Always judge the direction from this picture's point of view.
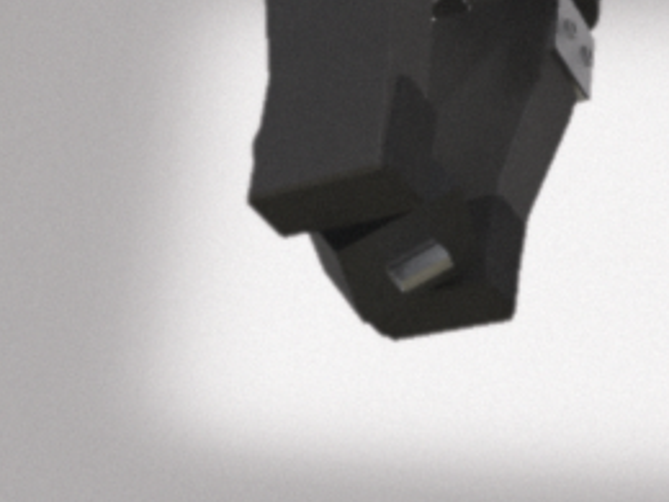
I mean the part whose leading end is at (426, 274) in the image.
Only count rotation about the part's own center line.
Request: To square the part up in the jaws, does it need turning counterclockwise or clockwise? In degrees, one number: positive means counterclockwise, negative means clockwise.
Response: 17
